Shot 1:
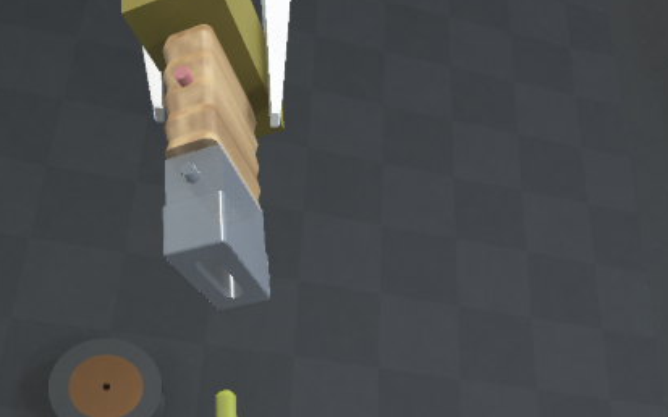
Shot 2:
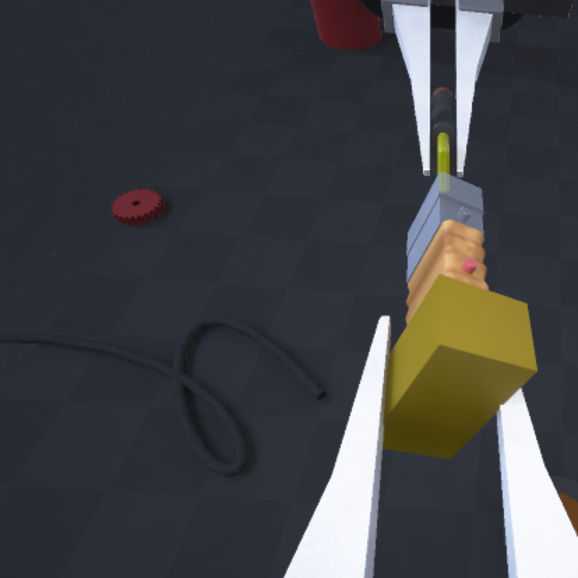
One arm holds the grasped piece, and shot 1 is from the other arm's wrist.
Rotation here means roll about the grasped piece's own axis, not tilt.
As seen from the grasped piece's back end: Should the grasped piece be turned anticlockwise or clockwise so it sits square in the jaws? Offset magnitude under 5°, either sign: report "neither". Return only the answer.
Anticlockwise
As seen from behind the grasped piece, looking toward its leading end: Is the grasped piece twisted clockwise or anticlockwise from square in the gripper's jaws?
Clockwise
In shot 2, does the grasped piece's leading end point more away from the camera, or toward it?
Away
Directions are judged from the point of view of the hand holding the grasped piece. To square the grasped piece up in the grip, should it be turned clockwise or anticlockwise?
Anticlockwise
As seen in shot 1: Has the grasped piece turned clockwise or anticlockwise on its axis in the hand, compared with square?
Anticlockwise
